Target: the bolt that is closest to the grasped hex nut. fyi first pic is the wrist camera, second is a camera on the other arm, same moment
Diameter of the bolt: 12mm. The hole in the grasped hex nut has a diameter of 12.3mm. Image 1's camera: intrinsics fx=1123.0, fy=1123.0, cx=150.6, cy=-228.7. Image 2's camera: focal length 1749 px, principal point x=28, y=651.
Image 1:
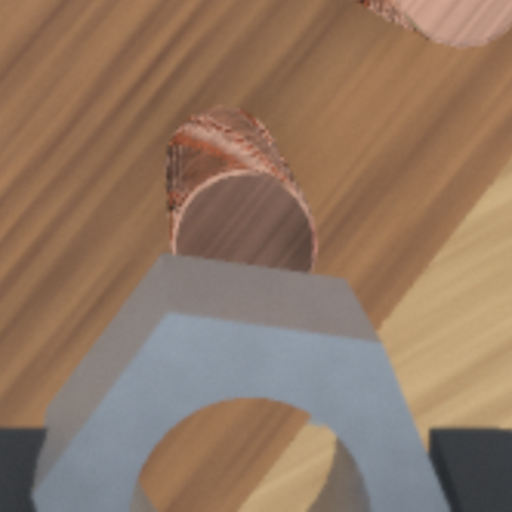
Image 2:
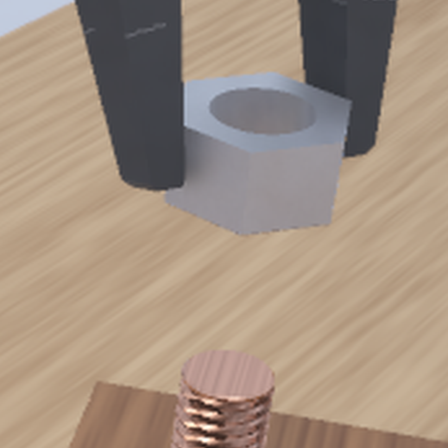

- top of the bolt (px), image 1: x=244, y=245
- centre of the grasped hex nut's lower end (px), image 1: x=232, y=431
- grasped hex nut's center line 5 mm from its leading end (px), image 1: x=240, y=474
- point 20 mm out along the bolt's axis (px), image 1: x=272, y=346
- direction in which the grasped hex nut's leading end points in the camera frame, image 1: [-0.02, 0.12, 0.99]
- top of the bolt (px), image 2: x=228, y=372
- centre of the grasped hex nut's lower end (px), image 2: x=252, y=193
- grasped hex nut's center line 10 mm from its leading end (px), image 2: x=262, y=112
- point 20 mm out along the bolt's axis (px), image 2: x=250, y=224
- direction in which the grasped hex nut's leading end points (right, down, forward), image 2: [-0.04, 0.75, 0.66]
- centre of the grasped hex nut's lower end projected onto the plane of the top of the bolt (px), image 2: x=229, y=351
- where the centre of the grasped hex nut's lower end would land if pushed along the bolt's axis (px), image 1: x=211, y=301
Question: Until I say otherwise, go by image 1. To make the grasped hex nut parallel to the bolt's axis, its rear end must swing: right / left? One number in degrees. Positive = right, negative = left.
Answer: -1
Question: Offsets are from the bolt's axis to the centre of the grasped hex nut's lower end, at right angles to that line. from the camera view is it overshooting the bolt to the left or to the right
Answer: to the left
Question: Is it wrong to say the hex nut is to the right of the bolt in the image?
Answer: Yes
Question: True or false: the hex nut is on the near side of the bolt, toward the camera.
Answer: False
